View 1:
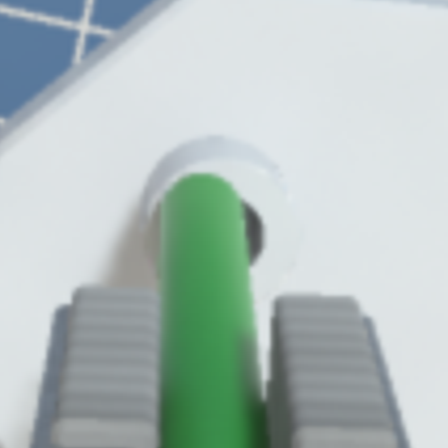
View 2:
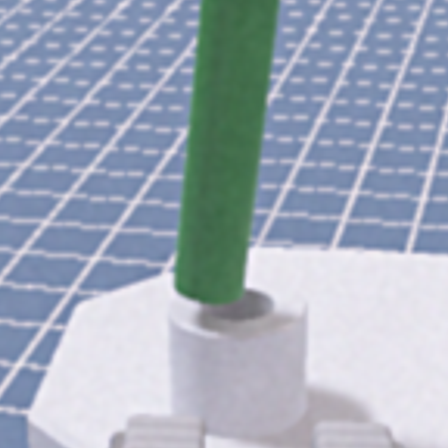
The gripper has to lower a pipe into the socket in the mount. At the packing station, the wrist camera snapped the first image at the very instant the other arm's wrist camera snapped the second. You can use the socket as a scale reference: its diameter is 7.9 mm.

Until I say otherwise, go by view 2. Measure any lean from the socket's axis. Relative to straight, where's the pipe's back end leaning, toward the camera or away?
It's leaning toward the camera.
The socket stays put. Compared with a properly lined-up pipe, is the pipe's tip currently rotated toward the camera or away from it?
The tip is rotated 2.2° away from the camera.
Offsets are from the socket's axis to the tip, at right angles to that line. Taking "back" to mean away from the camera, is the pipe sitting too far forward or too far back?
too far forward
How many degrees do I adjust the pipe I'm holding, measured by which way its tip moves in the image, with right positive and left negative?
6.2°
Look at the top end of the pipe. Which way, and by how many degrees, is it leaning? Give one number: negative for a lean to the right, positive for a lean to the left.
-6.2°
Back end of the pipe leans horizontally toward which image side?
Right
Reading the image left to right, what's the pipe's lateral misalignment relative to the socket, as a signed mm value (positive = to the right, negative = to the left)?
-3.1 mm
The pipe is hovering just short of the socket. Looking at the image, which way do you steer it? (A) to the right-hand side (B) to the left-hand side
A
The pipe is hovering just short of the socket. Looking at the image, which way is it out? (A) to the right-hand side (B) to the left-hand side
B
